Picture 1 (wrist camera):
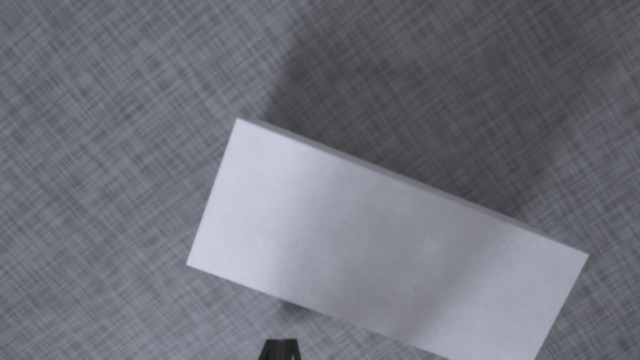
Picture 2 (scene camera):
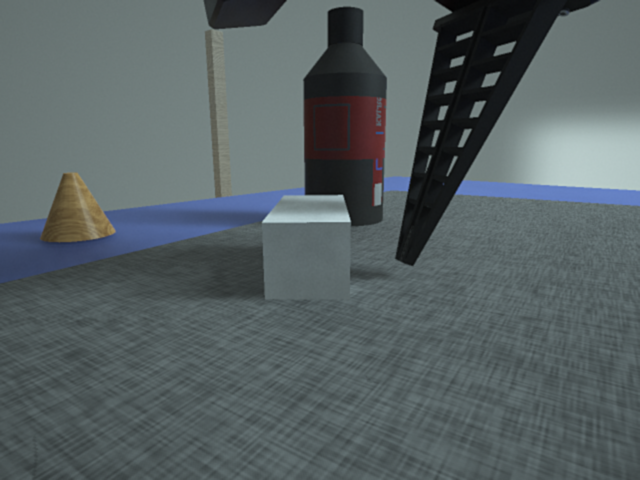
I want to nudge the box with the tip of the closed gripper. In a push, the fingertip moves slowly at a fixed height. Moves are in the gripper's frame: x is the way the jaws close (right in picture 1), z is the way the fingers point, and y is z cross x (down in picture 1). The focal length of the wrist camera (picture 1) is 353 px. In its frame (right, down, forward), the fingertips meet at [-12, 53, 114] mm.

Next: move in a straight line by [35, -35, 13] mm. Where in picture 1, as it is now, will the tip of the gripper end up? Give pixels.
[391, 229]

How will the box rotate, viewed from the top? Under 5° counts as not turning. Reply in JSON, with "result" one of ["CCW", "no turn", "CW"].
{"result": "CCW"}
